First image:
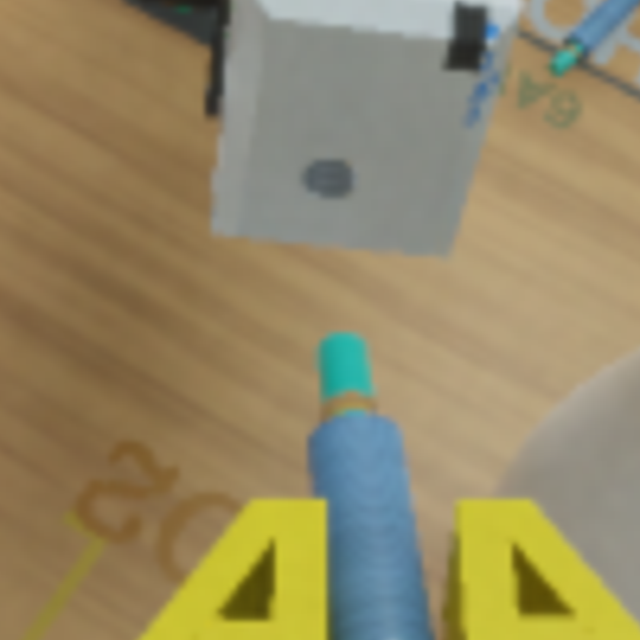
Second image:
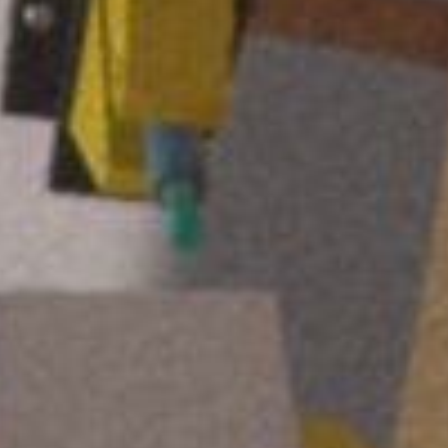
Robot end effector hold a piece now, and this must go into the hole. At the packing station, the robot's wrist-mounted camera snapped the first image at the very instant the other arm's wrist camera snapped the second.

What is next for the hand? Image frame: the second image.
Tilt the piece's rear end 5 degrees towards the camera, pivoting on its tip. Shift the piece 2.9 mm left and 1.7 mm towards the camera. Then guide it straight in.
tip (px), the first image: (341, 347)
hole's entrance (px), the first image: (330, 178)
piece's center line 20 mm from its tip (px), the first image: (371, 573)
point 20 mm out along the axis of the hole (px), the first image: (329, 372)
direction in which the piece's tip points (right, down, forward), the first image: [-0.12, -0.65, 0.75]
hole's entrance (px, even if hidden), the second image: (166, 333)
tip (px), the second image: (185, 239)
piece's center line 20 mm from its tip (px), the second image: (171, 139)
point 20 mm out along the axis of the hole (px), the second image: (158, 201)
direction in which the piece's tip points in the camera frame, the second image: [0.02, 0.55, -0.83]
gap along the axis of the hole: 15.1 mm
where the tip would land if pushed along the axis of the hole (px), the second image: (194, 341)
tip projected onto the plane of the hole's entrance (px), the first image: (340, 206)
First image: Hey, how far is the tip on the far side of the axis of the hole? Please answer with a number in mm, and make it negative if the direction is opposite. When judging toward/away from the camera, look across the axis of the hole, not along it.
3.2
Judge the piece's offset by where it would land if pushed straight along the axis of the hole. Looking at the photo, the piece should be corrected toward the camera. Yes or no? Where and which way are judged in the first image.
Yes
